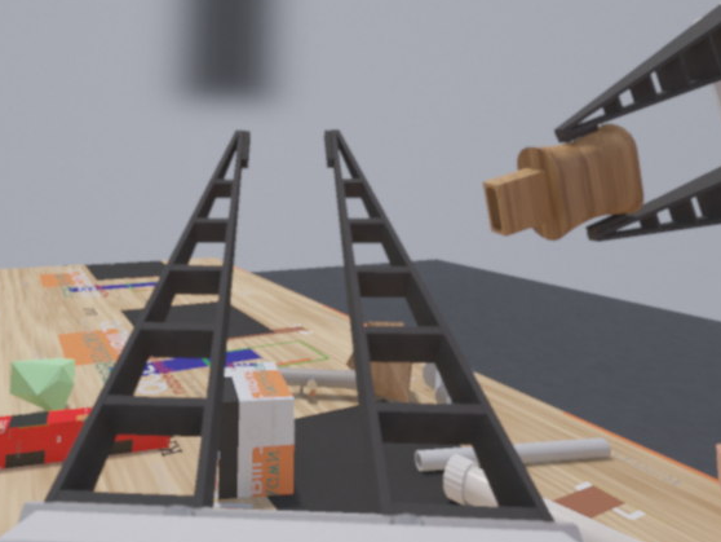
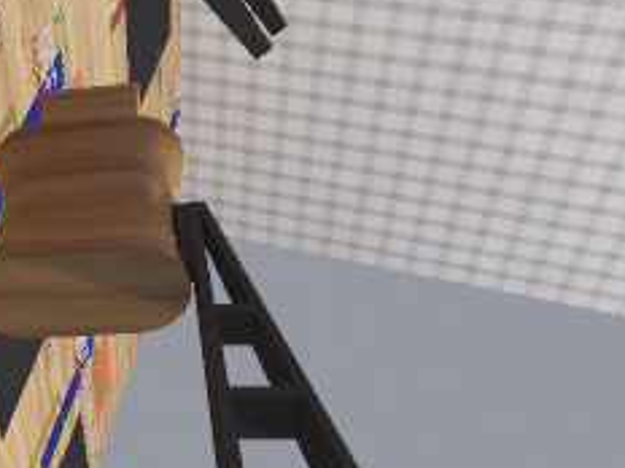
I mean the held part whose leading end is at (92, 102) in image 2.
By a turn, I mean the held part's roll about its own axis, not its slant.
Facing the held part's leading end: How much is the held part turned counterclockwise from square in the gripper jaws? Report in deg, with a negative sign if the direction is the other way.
-7.6
